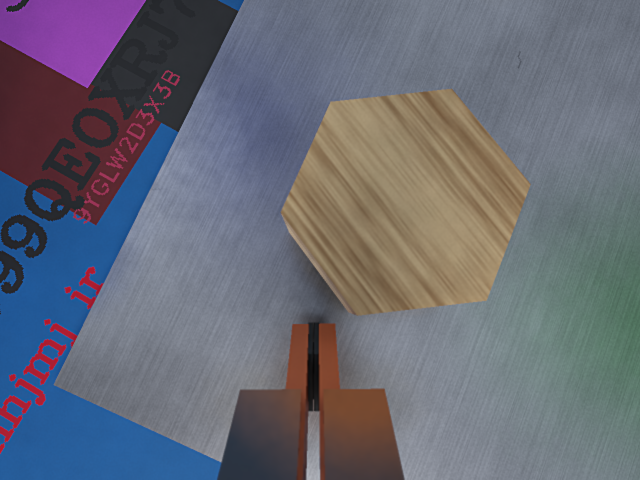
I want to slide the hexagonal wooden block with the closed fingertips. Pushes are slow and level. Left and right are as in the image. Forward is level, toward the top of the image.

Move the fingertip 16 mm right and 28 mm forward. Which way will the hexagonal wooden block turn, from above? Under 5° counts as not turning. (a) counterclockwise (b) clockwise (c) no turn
c
